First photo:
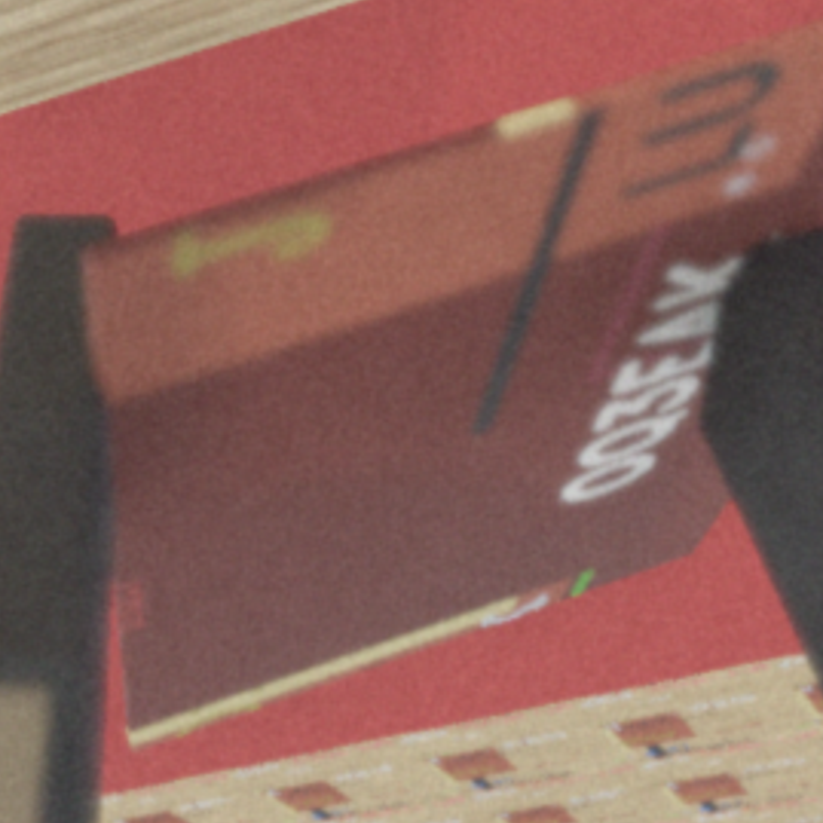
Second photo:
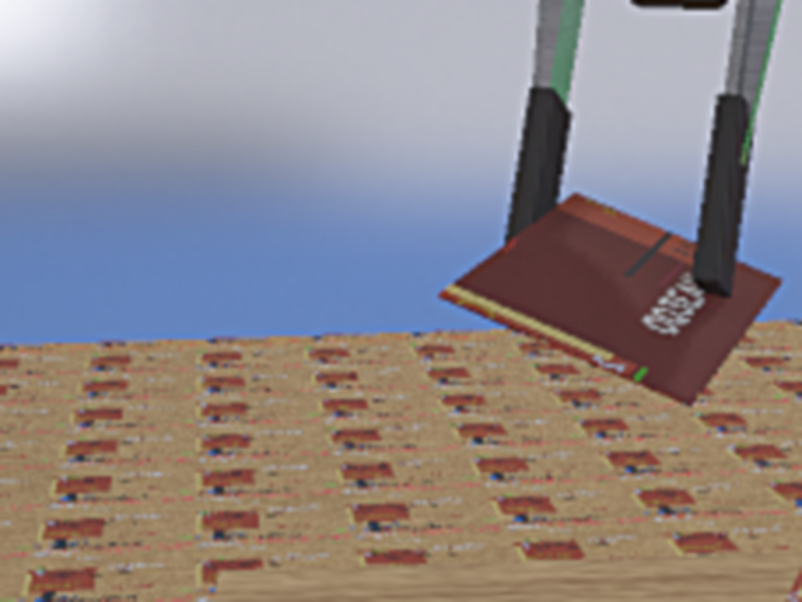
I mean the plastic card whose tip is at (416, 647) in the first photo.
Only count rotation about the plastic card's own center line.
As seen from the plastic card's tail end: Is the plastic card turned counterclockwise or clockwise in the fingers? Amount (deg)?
Counterclockwise, 20°
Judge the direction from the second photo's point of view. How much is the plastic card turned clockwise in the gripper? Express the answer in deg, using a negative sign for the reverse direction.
20
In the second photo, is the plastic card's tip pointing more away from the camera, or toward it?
Toward
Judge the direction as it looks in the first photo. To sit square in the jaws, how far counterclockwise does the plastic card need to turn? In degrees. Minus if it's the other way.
-20
